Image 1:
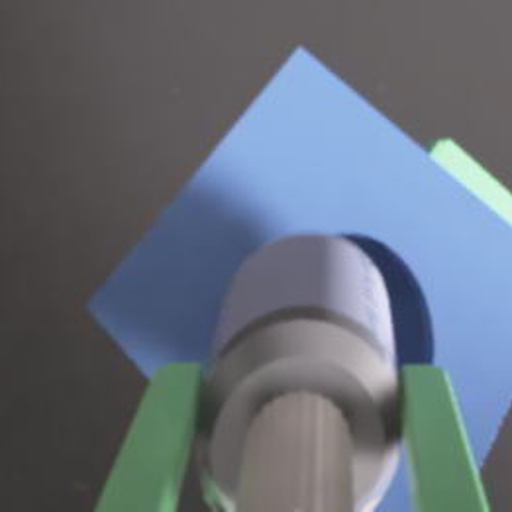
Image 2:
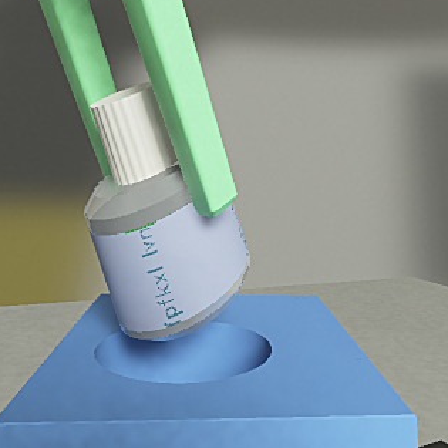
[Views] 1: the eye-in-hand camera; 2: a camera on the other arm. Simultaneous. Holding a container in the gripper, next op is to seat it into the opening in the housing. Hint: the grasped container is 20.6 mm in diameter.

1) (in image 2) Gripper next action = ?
Swing the container's back end 23° to the right and 19° further from the camera, pivoting on its leading end. Move the container 6.1 mm nearer to the camera. Then slide it straight in.
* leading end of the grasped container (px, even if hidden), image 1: [306, 307]
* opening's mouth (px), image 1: [342, 341]
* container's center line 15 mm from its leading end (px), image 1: [301, 401]
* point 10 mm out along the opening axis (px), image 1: [345, 348]
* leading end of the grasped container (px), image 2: [191, 296]
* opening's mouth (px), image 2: [185, 346]
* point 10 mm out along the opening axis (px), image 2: [193, 263]
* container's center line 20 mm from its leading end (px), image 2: [150, 172]
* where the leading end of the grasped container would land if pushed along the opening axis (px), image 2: [187, 332]
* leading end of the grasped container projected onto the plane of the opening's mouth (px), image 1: [306, 305]
